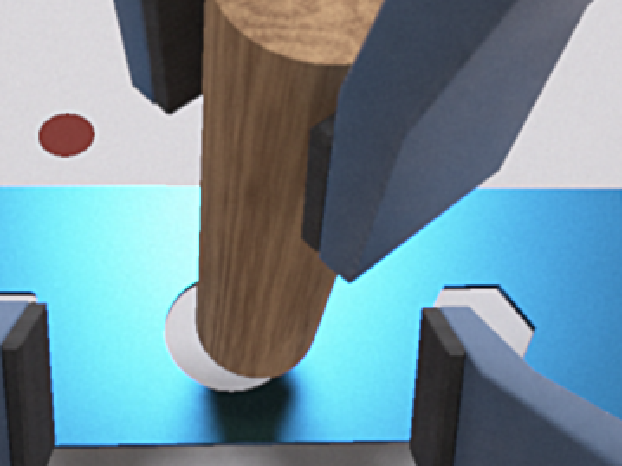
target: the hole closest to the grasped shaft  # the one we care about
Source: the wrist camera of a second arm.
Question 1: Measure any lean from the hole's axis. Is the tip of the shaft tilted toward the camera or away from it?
away
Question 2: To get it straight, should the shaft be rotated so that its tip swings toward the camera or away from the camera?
Toward the camera
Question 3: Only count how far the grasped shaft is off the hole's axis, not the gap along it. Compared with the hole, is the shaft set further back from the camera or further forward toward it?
Further forward
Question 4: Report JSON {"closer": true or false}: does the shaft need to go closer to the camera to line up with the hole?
{"closer": false}
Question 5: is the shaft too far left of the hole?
no
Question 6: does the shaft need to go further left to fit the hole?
yes
